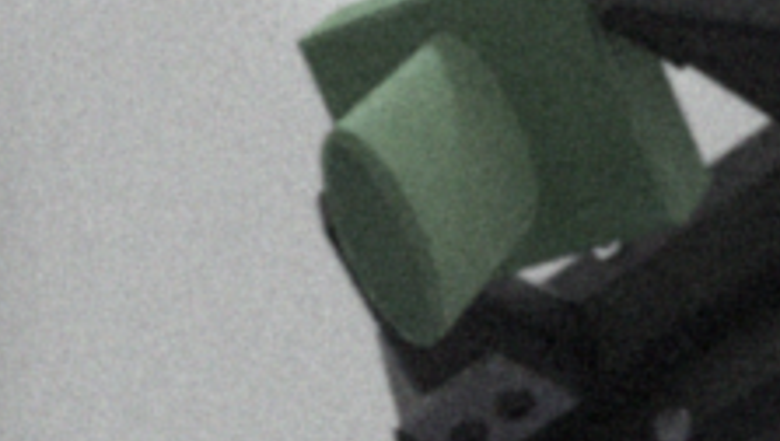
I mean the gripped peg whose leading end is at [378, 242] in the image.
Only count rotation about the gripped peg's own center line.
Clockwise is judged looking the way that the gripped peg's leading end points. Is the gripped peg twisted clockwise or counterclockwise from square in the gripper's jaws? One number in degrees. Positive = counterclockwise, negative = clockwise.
17.3
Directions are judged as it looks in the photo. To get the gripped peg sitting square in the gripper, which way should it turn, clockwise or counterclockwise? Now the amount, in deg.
Counterclockwise, 17.3°
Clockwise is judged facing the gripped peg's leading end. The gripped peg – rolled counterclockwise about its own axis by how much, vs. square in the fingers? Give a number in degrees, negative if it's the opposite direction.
-17.3
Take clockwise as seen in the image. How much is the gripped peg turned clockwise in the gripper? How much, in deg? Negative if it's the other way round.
17.3
